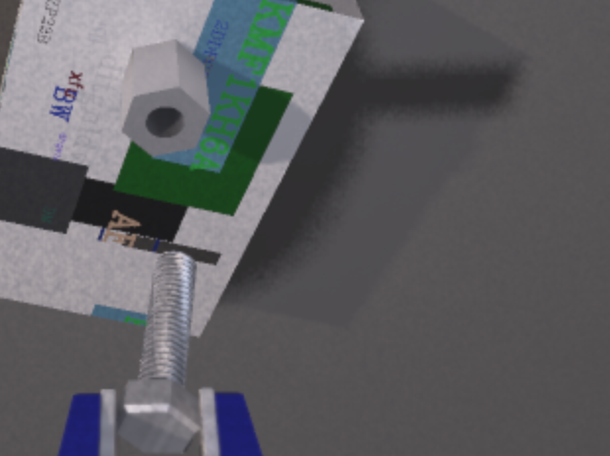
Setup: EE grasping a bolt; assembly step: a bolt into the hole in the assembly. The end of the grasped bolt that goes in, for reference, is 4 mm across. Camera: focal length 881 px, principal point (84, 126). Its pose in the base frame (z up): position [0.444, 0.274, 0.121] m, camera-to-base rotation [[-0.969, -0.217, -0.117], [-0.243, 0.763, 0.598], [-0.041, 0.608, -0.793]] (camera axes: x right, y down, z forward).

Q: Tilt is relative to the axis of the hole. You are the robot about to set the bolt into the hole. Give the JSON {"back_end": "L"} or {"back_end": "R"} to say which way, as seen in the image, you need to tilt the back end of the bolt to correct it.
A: {"back_end": "R"}

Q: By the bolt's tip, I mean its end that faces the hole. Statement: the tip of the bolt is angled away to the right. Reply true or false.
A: true

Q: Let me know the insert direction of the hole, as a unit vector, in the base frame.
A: [0.00, 0.00, -1.00]

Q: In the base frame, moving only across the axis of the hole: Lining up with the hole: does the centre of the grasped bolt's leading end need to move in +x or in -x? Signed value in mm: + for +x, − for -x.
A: -1.6

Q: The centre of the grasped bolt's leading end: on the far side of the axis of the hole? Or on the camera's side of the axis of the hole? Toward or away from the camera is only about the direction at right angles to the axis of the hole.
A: Camera's side

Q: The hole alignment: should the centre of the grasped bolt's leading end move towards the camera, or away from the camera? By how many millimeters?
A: Away, 5.5 mm

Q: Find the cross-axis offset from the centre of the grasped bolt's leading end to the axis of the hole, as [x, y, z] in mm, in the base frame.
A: [-1.6, 5.3, 0.0]
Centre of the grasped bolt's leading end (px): (175, 264)
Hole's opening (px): (165, 122)
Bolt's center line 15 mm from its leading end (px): (159, 398)
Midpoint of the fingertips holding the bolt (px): (158, 414)
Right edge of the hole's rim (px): (184, 121)
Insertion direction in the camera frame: [0.04, -0.61, 0.79]
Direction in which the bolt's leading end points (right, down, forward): [0.17, -0.61, 0.78]
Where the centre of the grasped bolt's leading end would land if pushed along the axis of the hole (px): (165, 86)
